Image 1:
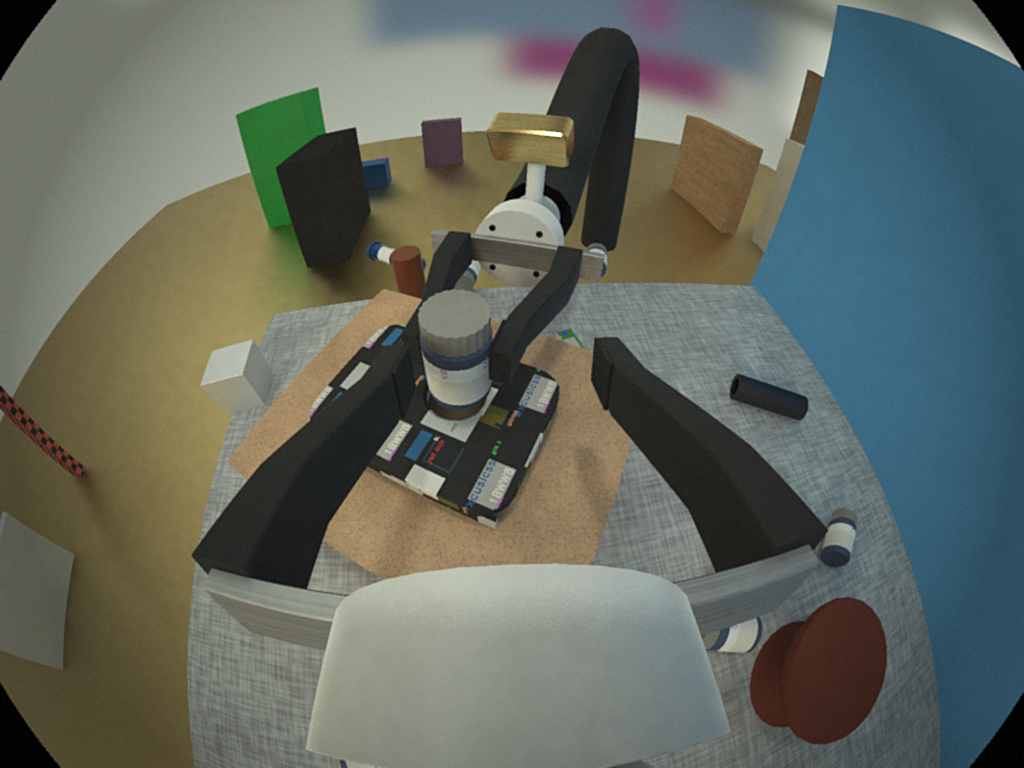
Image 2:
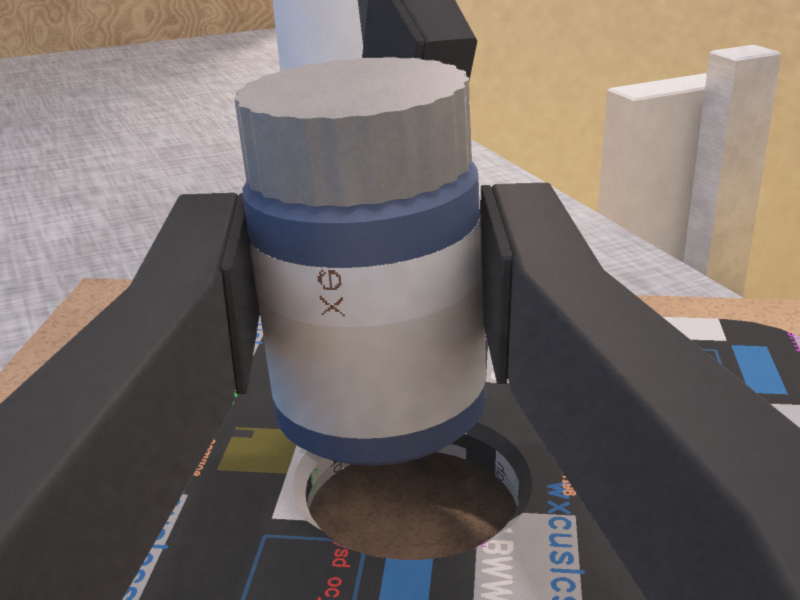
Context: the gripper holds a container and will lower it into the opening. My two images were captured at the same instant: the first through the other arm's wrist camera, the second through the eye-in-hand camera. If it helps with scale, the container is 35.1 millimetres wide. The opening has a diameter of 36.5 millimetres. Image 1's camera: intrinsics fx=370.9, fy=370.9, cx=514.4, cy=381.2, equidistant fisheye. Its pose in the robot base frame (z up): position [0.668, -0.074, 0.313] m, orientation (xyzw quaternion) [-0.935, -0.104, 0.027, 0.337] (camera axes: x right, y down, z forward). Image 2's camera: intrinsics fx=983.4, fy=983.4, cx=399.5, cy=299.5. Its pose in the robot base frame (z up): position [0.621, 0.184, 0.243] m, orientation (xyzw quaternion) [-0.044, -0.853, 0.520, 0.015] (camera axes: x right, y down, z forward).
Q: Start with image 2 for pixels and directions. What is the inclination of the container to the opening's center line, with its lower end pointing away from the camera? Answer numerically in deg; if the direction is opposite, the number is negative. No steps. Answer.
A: -1
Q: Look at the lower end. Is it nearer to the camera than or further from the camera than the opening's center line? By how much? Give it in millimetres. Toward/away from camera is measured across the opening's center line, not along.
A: 2.9 mm further
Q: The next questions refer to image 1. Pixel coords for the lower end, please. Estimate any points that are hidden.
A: (460, 385)
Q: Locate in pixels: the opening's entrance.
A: (456, 392)
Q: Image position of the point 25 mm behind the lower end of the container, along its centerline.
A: (457, 356)
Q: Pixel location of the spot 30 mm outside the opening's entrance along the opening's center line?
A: (450, 358)
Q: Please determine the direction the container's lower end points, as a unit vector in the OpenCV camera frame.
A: [-0.06, 0.61, 0.79]
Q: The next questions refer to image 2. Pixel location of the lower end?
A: (381, 409)
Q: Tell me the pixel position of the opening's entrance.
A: (412, 477)
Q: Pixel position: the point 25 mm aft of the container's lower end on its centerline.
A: (369, 274)
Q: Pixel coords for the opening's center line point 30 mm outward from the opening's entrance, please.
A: (409, 322)
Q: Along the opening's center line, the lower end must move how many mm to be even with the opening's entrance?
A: 11.9 mm
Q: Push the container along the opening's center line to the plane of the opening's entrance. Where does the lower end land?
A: (383, 467)
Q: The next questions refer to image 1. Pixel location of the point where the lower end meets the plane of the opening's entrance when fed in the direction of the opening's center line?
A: (462, 398)
